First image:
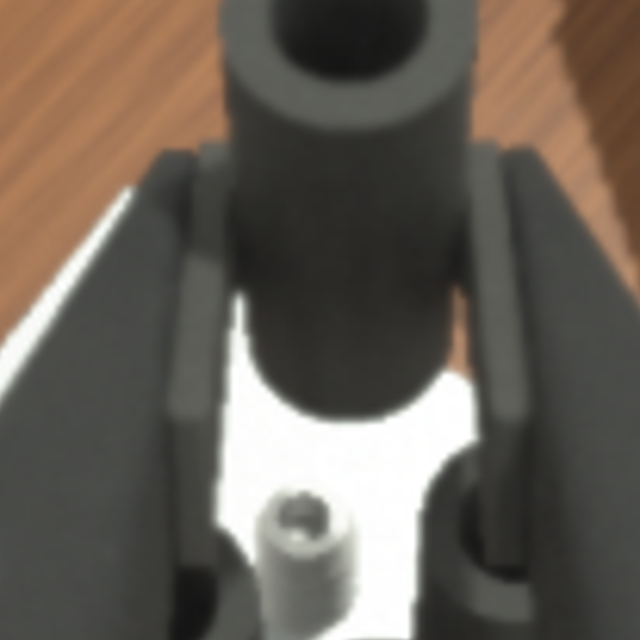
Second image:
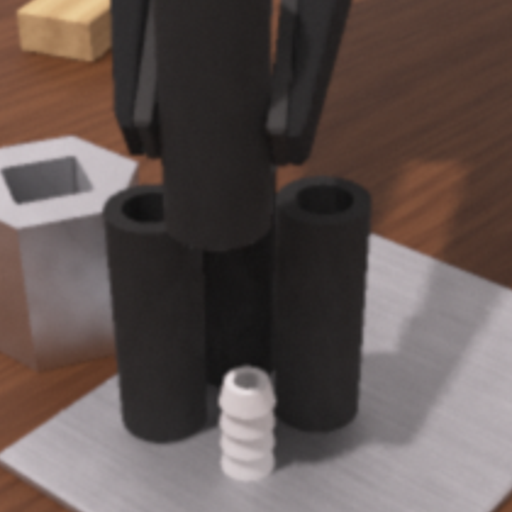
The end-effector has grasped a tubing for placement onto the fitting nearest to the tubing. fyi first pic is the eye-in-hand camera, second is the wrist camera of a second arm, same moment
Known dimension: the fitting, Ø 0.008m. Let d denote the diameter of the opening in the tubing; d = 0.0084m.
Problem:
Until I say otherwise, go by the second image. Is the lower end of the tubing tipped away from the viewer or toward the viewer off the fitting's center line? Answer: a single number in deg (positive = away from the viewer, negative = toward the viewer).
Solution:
0
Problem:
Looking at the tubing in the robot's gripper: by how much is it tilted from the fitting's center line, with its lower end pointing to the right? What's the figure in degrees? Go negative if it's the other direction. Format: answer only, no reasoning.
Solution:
0
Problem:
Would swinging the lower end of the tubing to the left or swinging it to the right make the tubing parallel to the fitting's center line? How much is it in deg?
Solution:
0 deg
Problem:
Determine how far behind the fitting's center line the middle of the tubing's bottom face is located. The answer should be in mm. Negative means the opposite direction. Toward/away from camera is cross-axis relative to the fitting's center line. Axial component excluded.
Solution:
-1.8
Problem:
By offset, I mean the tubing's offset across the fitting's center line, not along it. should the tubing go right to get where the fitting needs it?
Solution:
yes
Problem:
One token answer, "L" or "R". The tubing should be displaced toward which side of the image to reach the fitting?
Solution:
R
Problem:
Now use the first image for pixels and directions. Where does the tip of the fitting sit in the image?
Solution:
(305, 516)
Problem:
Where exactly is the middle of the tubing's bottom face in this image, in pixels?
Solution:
(349, 332)
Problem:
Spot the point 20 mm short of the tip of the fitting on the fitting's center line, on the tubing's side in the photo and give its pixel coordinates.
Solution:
(299, 408)
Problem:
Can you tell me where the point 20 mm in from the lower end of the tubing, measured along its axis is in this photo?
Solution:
(348, 181)
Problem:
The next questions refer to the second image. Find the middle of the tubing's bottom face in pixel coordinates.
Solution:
(218, 223)
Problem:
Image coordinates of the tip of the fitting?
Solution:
(247, 380)
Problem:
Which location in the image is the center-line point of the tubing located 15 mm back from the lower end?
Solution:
(215, 115)
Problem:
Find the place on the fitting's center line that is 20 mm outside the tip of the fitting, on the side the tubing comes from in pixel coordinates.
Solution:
(246, 262)
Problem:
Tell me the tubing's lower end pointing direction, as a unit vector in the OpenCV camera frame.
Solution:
[0.00, 0.79, 0.61]
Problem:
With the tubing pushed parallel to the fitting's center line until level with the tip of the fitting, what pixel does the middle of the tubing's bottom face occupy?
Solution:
(222, 389)
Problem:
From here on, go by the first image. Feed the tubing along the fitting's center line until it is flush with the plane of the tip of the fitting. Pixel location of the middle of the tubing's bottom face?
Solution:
(349, 488)
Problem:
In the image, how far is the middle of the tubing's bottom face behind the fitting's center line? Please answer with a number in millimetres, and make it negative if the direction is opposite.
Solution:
2.2
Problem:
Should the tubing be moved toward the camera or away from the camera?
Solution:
toward the camera
